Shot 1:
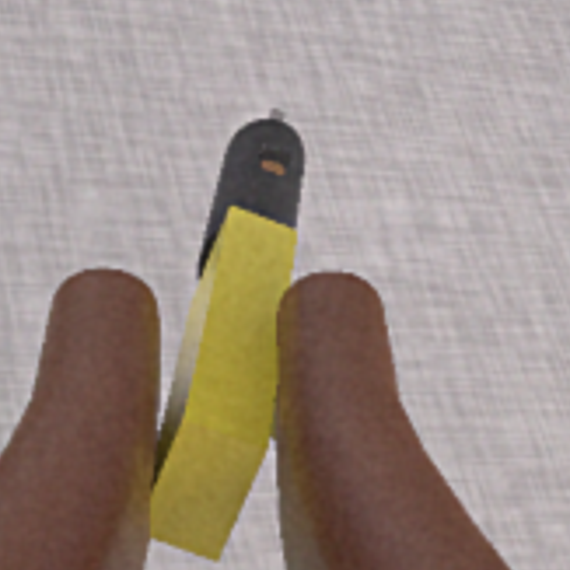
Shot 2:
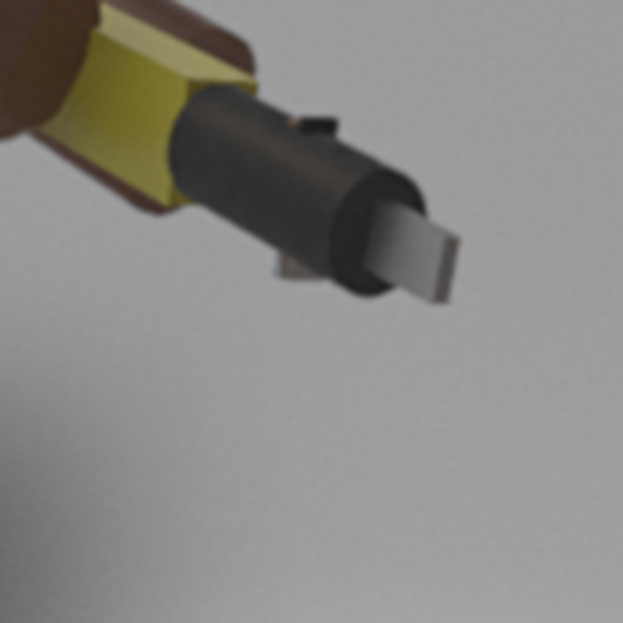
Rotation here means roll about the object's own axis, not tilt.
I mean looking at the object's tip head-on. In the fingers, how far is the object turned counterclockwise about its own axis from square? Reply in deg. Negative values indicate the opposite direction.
19.9

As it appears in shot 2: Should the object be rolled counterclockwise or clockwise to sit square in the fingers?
clockwise
